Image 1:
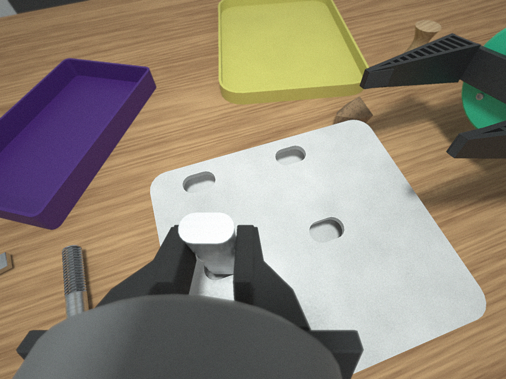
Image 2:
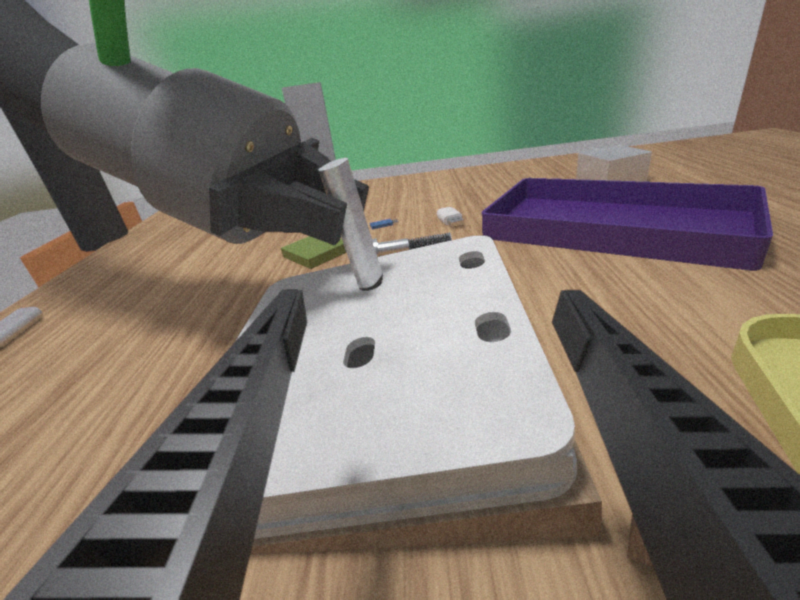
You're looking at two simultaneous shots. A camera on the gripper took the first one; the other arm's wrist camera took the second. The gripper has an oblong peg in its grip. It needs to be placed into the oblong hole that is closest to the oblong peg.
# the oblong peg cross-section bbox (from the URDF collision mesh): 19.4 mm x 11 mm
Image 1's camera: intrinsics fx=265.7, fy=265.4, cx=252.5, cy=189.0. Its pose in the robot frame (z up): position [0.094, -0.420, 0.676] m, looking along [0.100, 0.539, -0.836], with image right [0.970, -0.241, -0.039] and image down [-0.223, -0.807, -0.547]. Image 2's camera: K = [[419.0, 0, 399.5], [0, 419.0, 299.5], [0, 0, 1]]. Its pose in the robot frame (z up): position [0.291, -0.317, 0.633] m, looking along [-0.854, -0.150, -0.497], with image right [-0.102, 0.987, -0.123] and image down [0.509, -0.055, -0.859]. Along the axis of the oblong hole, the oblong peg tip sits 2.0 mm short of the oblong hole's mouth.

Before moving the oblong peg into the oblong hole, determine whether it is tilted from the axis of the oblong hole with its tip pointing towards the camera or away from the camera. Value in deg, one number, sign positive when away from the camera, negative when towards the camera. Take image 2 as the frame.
0
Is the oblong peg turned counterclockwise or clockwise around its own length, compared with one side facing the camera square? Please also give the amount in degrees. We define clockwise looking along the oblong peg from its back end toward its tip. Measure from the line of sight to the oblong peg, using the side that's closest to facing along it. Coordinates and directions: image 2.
31 degrees clockwise
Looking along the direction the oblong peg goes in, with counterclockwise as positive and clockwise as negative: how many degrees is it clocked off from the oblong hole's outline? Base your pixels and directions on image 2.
-19°
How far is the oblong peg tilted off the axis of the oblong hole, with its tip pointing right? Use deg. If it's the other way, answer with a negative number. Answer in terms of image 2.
0
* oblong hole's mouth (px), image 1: (222, 265)
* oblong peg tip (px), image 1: (224, 264)
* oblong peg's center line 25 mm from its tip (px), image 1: (219, 253)
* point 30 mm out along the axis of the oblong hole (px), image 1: (216, 253)
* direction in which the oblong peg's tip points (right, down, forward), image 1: [0.00, 0.45, 0.89]
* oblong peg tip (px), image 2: (370, 279)
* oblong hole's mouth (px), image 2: (371, 281)
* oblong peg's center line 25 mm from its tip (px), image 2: (357, 238)
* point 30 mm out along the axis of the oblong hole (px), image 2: (355, 233)
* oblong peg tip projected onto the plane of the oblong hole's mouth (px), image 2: (371, 282)
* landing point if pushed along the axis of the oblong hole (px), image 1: (224, 264)
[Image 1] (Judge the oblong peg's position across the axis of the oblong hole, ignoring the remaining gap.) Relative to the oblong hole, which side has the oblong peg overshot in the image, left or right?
Right
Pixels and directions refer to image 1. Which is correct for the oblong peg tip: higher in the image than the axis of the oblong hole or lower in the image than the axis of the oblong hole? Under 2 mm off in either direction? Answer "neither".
neither
